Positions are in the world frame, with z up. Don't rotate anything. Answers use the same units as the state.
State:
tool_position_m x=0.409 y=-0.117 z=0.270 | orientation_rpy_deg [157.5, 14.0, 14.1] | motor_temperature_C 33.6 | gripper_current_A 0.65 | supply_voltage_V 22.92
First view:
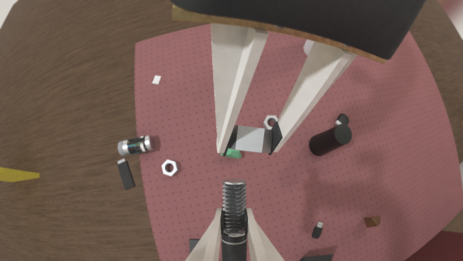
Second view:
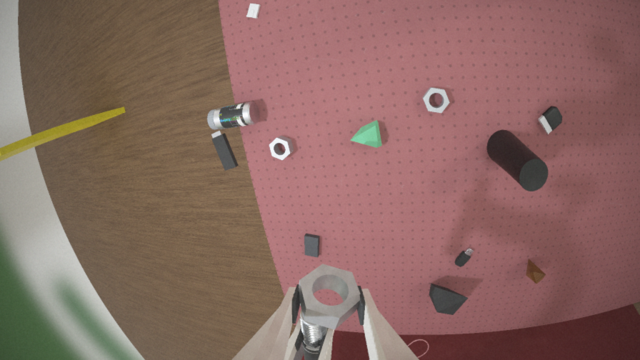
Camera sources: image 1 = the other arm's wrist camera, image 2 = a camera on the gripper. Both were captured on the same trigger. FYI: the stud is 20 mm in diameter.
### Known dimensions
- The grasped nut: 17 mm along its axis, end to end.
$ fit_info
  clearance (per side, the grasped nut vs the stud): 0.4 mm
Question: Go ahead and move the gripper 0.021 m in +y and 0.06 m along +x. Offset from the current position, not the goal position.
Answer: x=0.060 y=0.021 z=0.000
